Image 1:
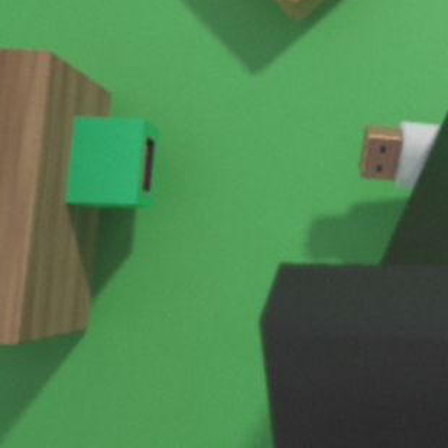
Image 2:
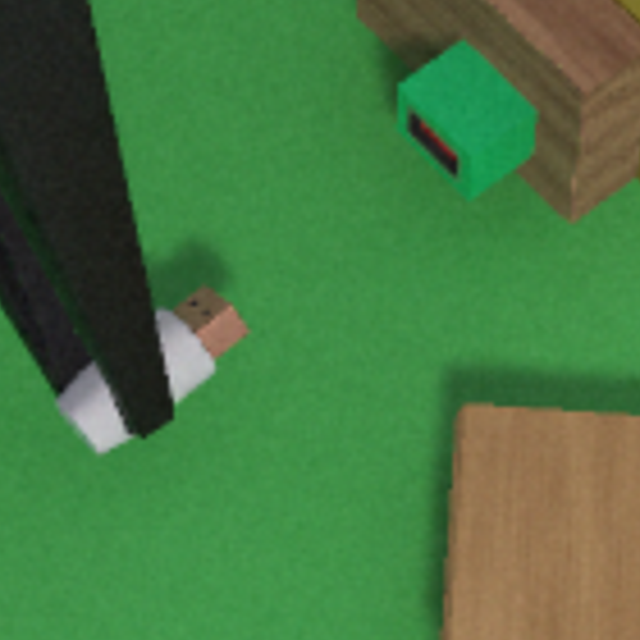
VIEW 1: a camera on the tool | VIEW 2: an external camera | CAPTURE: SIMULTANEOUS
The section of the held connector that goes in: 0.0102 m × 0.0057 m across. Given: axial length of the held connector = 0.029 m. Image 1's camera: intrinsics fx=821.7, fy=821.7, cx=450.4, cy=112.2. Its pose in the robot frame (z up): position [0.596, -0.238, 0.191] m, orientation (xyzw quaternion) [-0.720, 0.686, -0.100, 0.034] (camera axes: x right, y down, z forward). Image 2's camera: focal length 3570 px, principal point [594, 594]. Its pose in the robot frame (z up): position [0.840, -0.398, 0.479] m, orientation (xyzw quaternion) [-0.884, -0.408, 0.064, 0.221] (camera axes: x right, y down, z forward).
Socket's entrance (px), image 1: [148, 164]
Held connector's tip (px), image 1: [363, 151]
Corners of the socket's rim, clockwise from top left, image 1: [146, 136], [154, 141], [150, 192], [141, 189]
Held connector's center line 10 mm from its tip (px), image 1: [409, 155]
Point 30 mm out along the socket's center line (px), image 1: [295, 169]
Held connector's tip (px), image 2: [227, 307]
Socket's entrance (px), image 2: [433, 143]
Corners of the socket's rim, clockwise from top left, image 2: [410, 109], [457, 155], [456, 178], [409, 132]
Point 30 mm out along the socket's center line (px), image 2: [283, 250]
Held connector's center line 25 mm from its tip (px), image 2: [96, 412]
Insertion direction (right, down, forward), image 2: [0.74, -0.58, 0.34]
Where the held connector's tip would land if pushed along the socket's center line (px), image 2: [450, 147]
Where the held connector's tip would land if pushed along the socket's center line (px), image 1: [145, 143]
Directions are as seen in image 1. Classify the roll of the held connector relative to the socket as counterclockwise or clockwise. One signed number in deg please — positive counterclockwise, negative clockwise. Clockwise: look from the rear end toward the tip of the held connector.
36
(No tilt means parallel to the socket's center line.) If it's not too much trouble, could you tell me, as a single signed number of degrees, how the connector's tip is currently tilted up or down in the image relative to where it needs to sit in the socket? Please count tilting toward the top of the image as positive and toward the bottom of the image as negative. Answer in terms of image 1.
+3°
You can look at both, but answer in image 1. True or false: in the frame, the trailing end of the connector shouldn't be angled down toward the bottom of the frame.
True
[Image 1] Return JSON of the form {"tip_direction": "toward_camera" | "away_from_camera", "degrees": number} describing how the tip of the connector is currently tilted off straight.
{"tip_direction": "toward_camera", "degrees": 10}
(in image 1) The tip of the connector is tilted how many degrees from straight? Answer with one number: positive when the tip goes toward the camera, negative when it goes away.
+10°
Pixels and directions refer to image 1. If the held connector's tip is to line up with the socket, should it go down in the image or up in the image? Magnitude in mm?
Down, 4 mm
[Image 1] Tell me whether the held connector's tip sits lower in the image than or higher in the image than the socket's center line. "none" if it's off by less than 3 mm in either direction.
Higher
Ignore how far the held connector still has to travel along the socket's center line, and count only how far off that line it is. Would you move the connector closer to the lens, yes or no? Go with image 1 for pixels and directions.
No
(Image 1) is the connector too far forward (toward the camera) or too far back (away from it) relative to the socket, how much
too far forward, 3 mm
